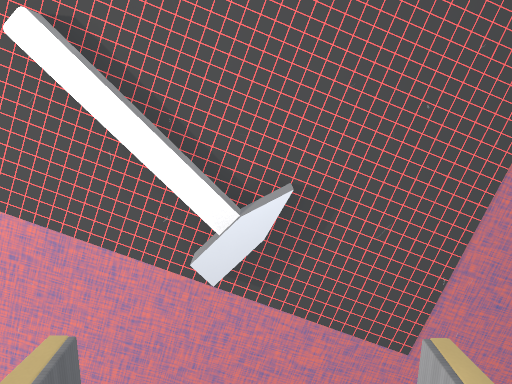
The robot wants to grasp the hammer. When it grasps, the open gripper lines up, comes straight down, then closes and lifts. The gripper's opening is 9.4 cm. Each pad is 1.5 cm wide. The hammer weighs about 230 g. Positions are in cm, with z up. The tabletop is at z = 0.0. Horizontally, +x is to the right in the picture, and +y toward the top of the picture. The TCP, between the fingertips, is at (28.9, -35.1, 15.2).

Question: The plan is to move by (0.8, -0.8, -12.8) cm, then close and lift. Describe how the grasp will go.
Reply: The fingers miss it, and close on air.

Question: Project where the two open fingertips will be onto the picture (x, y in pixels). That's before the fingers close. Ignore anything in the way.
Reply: (187, 233) and (343, 235)

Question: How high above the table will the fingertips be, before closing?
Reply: 2.4 cm
